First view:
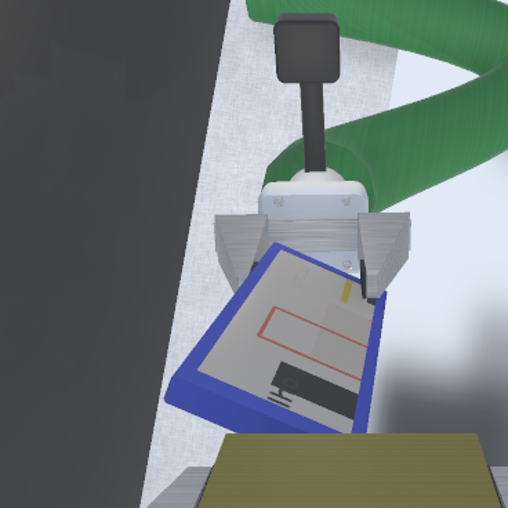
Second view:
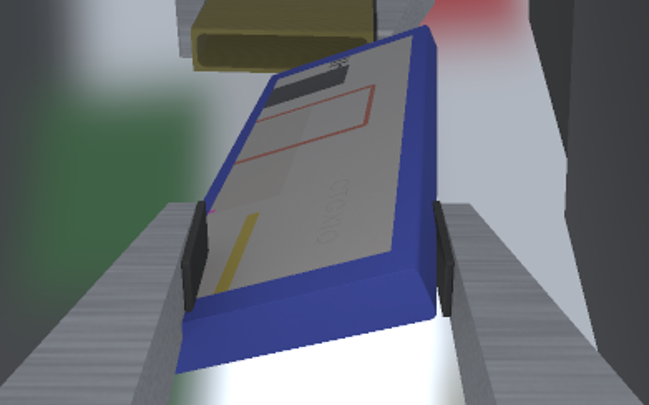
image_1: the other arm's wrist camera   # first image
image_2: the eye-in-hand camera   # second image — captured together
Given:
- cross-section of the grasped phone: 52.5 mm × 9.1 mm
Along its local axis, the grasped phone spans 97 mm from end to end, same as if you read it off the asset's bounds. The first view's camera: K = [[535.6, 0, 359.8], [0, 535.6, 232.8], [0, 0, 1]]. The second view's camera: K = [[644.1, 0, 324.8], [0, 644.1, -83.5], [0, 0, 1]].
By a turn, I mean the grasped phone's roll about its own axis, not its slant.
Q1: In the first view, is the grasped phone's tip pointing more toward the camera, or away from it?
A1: toward

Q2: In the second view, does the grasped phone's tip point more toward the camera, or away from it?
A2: away

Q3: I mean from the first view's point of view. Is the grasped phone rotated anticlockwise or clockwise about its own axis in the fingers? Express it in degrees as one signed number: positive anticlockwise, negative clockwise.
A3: -23
